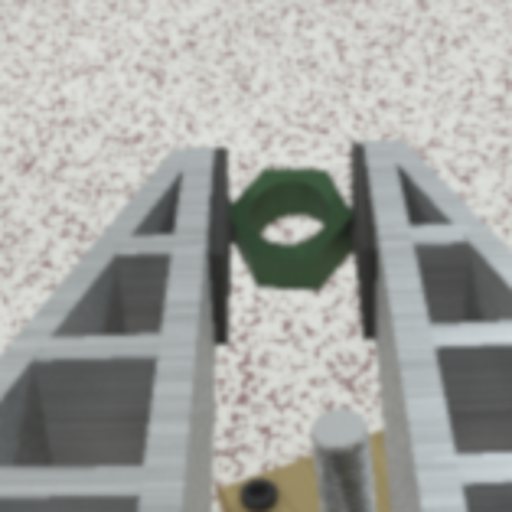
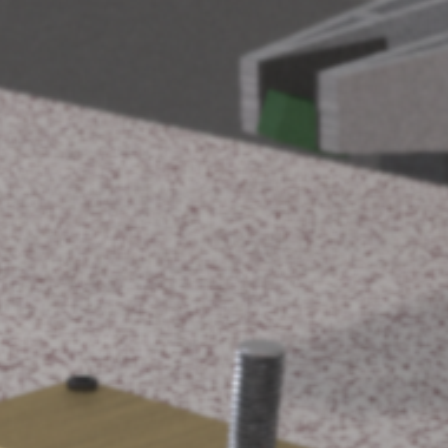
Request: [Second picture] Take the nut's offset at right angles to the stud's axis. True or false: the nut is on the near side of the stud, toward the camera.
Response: True
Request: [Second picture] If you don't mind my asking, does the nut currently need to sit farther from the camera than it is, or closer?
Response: farther
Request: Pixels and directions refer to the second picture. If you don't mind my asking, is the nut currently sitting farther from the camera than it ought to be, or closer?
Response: closer
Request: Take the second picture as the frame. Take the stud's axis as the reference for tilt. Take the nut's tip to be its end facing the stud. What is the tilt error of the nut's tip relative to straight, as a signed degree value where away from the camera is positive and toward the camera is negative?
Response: -8.6°
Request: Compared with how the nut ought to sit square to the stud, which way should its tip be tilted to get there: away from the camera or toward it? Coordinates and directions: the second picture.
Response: Away from the camera
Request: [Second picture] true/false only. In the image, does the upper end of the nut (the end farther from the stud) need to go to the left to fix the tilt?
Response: true
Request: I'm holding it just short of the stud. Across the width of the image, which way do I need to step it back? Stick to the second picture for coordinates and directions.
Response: To the left.
